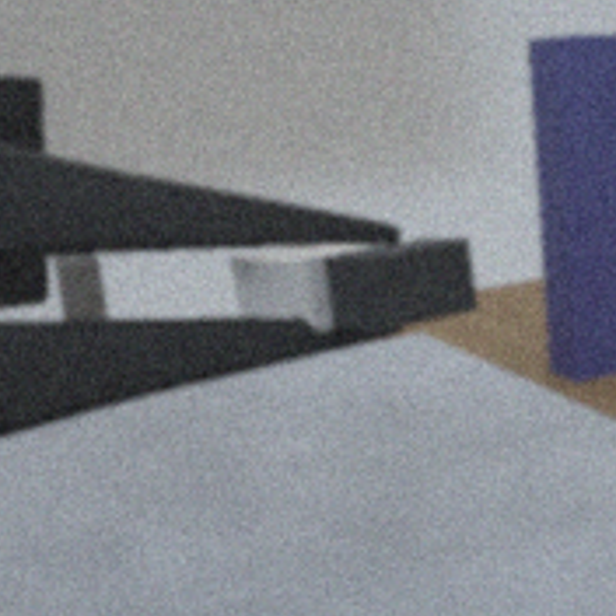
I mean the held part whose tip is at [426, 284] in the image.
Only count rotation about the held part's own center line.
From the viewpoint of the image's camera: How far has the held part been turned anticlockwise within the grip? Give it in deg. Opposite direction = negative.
7.3
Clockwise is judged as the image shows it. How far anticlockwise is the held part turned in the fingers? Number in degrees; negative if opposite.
7.3
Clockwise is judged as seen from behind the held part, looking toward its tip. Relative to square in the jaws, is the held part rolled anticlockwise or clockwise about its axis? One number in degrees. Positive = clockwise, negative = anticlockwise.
7.3
